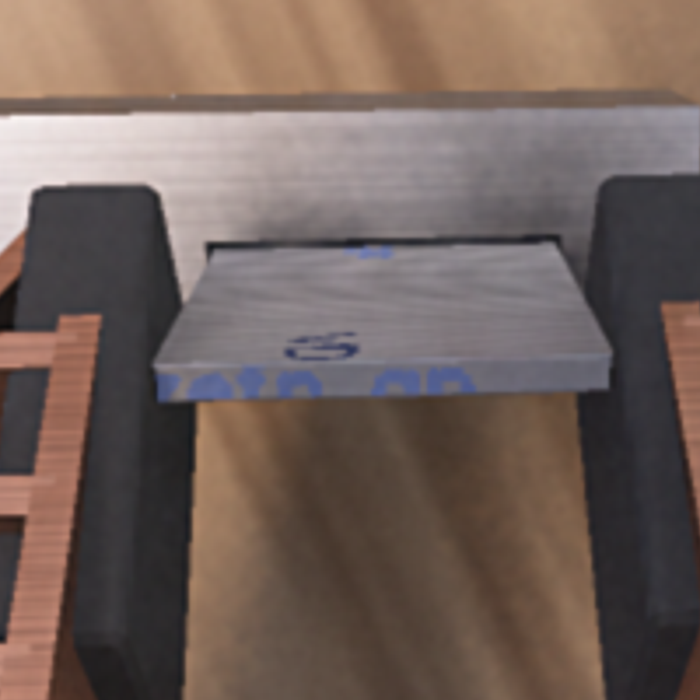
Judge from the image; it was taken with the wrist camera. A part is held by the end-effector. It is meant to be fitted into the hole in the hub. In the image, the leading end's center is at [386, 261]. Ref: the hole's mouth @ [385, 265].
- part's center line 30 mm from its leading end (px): [385, 369]
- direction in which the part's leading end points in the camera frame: [-0.07, -0.28, 0.96]
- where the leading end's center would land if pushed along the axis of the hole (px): [386, 252]

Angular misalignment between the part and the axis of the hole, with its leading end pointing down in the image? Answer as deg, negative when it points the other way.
0

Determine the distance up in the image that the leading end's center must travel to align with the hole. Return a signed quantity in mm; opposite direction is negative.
-0.9

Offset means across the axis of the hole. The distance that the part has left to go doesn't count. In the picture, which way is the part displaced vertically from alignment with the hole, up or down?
Up
